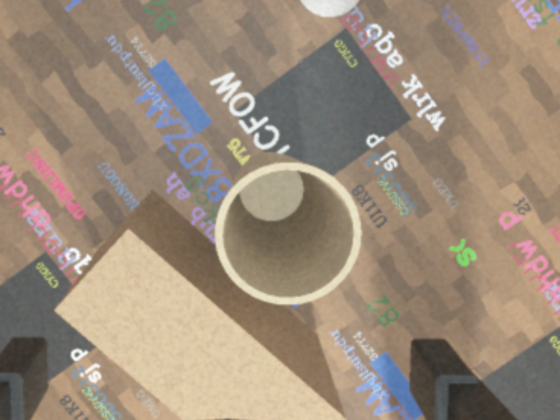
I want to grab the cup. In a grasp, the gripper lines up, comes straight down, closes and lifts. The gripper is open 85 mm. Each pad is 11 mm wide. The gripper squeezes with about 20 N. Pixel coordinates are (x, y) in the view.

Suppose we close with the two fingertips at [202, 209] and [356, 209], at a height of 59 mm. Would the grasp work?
Yes
